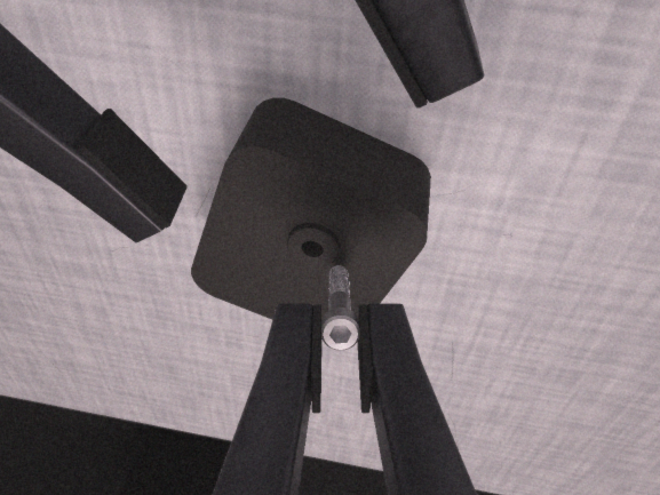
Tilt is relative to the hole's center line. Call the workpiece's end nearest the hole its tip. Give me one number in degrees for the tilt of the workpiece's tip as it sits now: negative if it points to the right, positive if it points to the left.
+4°
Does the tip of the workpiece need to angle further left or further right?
Further right
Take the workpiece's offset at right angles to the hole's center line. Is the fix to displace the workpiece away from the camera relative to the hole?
No
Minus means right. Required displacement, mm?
9.4 mm
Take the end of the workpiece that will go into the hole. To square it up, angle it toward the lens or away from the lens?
Toward the lens
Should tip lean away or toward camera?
toward
